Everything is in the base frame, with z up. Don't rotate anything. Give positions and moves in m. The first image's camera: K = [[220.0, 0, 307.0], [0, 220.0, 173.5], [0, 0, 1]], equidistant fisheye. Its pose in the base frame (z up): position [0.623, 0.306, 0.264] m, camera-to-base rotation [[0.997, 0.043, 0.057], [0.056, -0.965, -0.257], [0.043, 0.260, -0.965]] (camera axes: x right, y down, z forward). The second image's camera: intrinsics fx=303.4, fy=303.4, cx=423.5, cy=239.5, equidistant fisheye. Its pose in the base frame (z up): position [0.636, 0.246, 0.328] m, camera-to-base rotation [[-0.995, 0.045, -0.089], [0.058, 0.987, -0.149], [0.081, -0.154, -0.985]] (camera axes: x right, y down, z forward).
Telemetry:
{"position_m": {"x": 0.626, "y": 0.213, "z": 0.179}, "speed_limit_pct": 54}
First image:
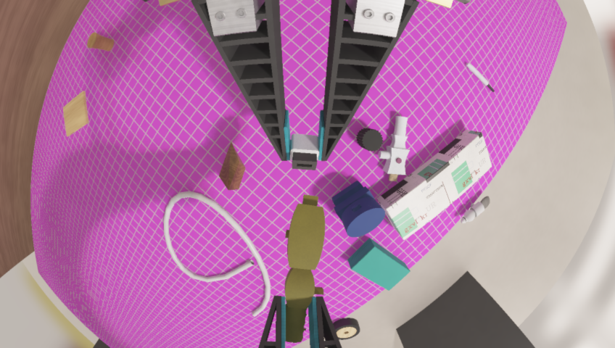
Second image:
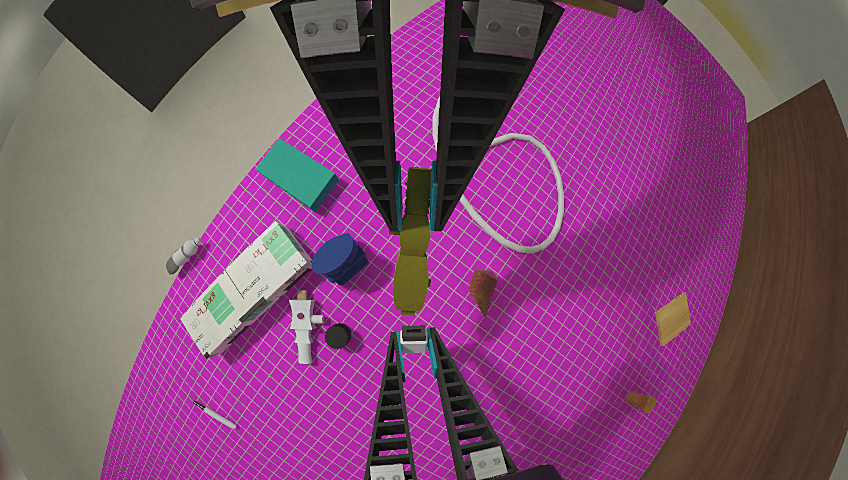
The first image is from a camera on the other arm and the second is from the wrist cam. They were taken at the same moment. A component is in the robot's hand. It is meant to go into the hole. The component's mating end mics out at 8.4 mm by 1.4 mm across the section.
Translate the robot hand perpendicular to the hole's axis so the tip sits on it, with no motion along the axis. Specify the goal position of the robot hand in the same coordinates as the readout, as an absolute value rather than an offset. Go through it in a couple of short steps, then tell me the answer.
Now at {"x": 0.626, "y": 0.213, "z": 0.179}
Move by {"x": -0.003, "y": -0.001, "z": -0.001}
x: 0.626 - 0.003 = 0.623
y: 0.213 - 0.001 = 0.212
z: 0.179 - 0.001 = 0.178
Answer: {"x": 0.623, "y": 0.212, "z": 0.178}
